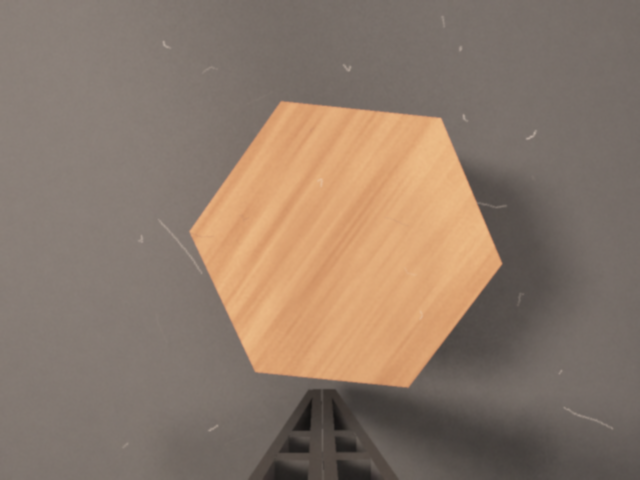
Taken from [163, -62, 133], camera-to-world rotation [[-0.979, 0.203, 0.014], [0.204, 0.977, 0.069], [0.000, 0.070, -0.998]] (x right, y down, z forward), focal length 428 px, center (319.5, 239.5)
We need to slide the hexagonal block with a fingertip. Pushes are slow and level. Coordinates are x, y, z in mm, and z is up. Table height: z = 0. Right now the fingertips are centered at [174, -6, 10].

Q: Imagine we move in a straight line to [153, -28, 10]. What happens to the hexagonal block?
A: It slides, and turns counterclockwise by about 15° (seen from above).

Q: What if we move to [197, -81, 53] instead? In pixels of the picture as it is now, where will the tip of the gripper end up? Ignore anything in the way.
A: [122, 147]
